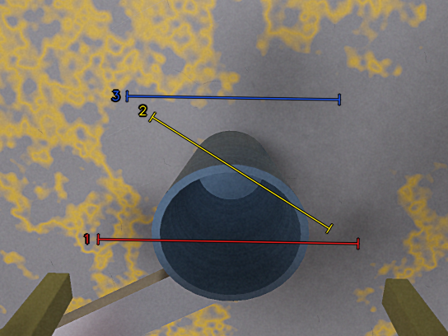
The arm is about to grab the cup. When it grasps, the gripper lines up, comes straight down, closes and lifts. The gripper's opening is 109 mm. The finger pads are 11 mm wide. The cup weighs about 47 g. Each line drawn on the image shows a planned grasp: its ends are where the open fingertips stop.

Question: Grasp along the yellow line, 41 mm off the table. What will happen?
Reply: It's held firmly, and lifts cleanly.
